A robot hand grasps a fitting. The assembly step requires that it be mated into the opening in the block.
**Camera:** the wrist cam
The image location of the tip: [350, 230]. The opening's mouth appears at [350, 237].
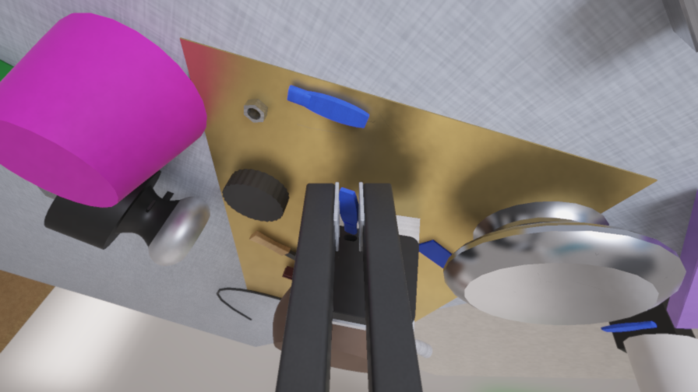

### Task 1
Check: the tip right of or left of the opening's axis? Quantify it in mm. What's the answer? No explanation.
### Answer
right, 1 mm
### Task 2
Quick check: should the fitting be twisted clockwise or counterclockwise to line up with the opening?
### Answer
counterclockwise
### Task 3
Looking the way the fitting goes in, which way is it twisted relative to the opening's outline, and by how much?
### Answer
Clockwise, 14°
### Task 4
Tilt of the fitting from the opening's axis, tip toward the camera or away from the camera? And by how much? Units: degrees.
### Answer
away, 1 deg
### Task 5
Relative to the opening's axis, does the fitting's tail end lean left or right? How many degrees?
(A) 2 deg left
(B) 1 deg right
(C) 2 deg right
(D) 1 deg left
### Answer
A
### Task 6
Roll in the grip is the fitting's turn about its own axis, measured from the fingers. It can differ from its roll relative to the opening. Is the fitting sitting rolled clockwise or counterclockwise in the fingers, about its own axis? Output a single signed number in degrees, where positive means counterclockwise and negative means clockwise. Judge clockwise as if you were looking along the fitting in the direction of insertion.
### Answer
-25
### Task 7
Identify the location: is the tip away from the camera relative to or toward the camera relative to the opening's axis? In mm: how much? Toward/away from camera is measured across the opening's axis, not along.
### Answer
away, 2 mm
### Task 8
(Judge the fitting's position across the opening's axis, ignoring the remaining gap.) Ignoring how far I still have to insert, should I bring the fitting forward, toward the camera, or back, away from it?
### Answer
I should bring it forward.
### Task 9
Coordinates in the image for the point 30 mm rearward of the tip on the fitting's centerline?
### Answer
[347, 199]
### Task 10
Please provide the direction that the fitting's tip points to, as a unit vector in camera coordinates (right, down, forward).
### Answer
[0.05, 0.59, 0.80]
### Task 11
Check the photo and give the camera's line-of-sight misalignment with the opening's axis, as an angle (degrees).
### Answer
30 deg
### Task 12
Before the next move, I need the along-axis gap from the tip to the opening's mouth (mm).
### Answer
4 mm
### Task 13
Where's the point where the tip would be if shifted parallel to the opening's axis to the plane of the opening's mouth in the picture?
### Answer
[351, 234]
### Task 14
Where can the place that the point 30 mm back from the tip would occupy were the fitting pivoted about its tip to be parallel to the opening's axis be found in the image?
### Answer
[349, 198]
